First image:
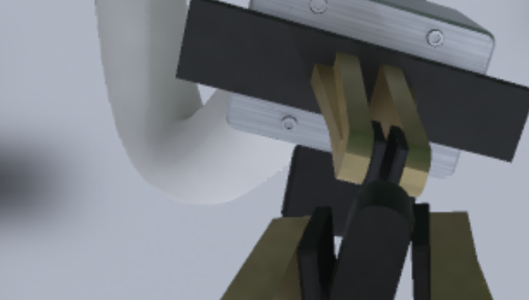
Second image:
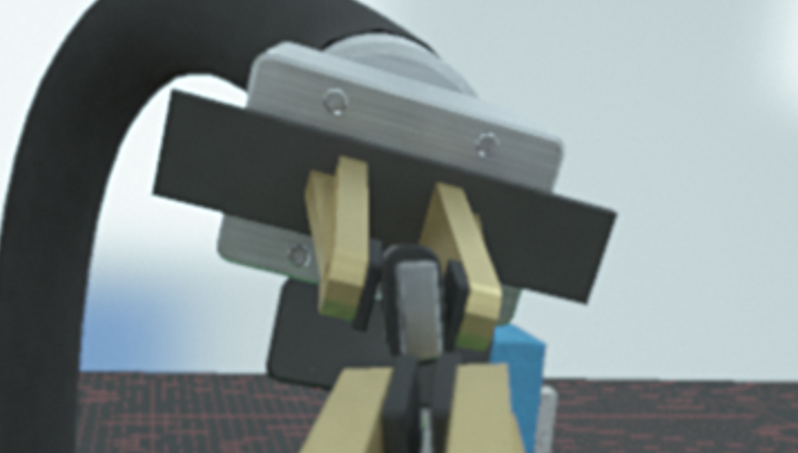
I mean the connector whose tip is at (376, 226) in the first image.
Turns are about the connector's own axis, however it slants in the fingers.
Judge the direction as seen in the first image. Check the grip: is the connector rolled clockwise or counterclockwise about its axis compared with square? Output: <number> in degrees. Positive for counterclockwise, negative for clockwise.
-17.6

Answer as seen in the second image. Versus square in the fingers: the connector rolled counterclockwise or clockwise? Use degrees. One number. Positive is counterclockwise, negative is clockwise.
17.6

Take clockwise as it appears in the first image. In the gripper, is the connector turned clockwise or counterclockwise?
Clockwise

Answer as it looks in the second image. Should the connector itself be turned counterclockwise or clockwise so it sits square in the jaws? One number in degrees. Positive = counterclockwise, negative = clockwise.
-17.6
